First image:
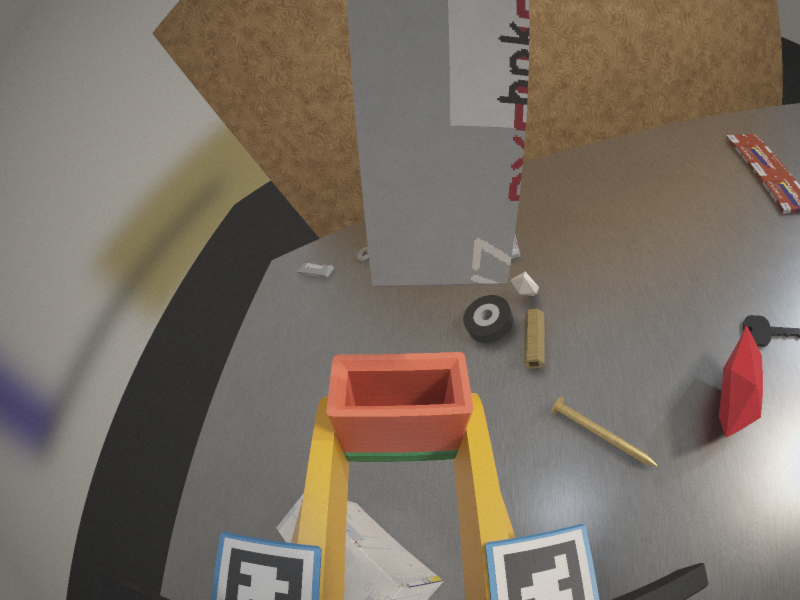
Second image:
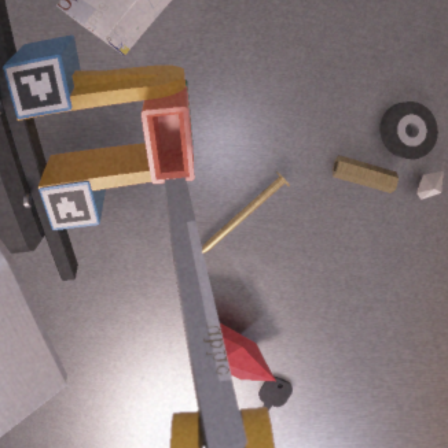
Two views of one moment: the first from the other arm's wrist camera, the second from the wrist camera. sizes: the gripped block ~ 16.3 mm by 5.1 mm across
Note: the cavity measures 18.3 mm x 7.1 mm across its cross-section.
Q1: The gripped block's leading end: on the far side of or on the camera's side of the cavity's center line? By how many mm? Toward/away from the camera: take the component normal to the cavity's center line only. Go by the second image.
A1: Far side, 5 mm
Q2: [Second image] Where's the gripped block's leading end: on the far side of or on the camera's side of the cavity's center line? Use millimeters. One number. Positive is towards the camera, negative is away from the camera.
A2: -5
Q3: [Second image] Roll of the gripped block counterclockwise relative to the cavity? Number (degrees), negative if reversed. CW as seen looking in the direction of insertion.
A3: -2
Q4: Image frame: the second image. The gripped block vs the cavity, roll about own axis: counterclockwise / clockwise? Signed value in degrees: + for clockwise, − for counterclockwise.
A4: 2
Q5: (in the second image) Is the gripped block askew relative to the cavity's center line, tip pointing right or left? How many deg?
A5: Left, 6 degrees
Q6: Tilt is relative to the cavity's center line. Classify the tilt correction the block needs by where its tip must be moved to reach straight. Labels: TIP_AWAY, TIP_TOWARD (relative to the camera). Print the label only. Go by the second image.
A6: TIP_TOWARD
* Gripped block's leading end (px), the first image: (439, 277)
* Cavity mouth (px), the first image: (399, 383)
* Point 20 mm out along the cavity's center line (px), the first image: (397, 295)
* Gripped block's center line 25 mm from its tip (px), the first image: (439, 65)
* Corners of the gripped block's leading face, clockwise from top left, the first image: (381, 270), (493, 268), (499, 284), (379, 287)
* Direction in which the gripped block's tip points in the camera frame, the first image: [0.04, 0.79, 0.61]
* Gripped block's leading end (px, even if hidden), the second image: (177, 205)
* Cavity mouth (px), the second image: (168, 147)
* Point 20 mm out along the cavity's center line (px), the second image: (166, 185)
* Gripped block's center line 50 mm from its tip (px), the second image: (207, 367)
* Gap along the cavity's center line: 21 mm
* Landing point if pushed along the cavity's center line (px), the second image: (177, 162)
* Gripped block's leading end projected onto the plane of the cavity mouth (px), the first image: (430, 372)
